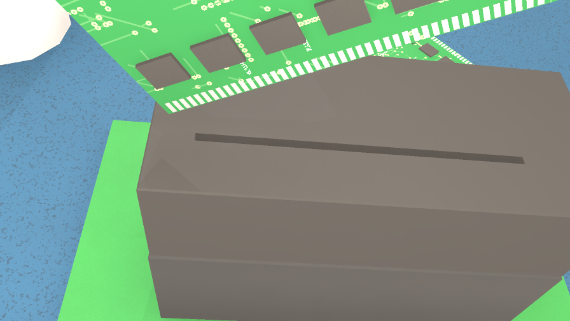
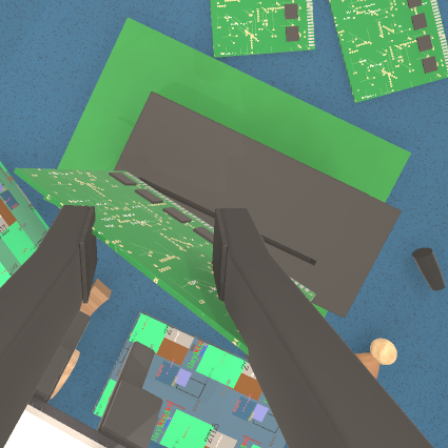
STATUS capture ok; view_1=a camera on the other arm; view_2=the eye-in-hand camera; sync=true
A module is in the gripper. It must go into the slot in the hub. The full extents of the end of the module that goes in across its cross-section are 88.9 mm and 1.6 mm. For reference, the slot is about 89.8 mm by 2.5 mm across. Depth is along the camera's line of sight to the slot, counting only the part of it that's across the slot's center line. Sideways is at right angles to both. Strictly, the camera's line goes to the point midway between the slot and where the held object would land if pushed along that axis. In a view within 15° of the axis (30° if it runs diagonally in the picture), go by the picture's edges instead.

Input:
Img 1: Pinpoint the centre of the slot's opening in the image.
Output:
[364, 148]
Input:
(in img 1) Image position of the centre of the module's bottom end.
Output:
[338, 62]
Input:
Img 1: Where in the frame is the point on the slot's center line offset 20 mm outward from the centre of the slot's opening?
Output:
[383, 96]
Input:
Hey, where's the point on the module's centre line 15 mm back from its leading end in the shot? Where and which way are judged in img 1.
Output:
[314, 13]
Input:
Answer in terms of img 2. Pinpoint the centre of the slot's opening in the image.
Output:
[227, 221]
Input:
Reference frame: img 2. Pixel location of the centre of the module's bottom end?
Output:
[209, 226]
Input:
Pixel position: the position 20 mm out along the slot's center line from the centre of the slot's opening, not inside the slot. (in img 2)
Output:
[233, 234]
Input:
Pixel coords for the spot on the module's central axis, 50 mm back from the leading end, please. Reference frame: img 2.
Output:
[142, 242]
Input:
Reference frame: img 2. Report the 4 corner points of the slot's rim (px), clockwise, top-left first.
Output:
[142, 178], [314, 259], [311, 264], [139, 182]
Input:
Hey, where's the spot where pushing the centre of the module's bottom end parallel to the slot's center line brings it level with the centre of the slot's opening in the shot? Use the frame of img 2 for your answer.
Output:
[202, 209]
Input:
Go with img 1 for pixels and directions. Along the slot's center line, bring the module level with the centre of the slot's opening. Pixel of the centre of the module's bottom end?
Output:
[317, 144]
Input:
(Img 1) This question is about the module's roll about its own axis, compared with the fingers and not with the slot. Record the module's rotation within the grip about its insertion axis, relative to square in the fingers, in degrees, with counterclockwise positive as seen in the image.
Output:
-28°
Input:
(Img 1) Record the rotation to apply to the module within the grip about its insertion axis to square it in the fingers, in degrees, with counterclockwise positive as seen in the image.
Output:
+28°
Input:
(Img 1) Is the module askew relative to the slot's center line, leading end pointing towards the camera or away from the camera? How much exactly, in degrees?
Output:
Away, 14°
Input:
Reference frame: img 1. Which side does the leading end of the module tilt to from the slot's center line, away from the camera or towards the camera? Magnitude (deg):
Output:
Away, 14°
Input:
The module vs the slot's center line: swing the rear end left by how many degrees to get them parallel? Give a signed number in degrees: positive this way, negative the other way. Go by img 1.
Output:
-27
